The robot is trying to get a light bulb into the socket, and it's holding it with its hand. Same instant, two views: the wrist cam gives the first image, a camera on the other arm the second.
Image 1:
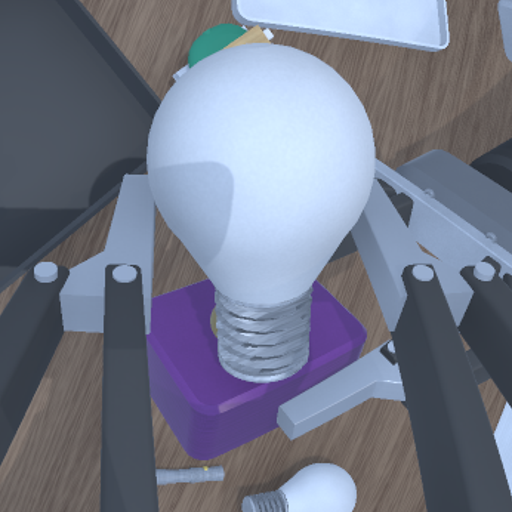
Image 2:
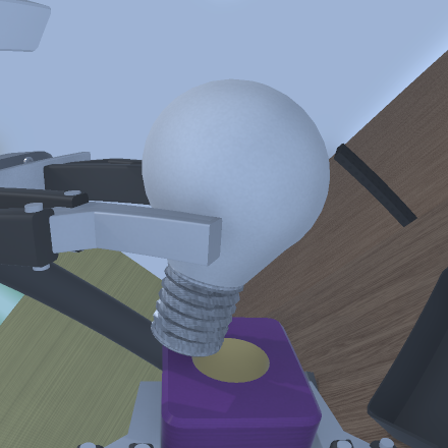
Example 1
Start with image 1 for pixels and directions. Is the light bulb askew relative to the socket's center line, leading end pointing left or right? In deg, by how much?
9 degrees right
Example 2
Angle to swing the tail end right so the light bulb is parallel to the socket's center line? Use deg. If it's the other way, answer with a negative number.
9
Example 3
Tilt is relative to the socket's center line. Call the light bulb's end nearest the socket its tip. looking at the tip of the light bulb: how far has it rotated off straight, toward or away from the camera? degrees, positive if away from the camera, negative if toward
-10°
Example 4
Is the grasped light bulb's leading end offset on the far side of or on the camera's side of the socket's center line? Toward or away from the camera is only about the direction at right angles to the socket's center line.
camera's side
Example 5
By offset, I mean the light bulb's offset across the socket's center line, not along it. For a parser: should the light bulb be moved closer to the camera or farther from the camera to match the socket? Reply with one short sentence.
It should be moved farther from the camera.
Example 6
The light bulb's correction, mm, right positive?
-4.7 mm
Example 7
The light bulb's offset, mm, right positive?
4.7 mm
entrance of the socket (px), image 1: (253,322)
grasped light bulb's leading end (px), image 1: (263,355)
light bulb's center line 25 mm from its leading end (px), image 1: (263,279)
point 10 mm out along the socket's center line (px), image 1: (257,299)
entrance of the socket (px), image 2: (231,358)
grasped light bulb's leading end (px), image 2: (186,336)
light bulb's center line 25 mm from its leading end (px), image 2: (206,270)
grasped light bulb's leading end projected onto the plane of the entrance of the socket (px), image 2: (185,346)
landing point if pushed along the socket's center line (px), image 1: (261,364)
